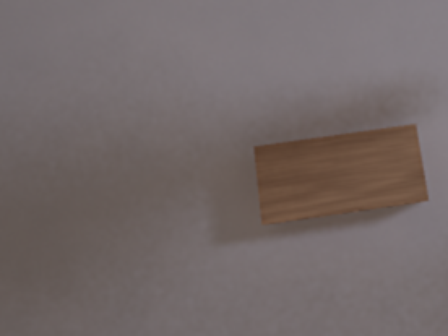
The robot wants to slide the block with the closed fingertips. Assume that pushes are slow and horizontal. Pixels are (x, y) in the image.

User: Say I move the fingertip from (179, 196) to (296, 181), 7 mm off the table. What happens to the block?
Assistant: It slides along with almost no turn.
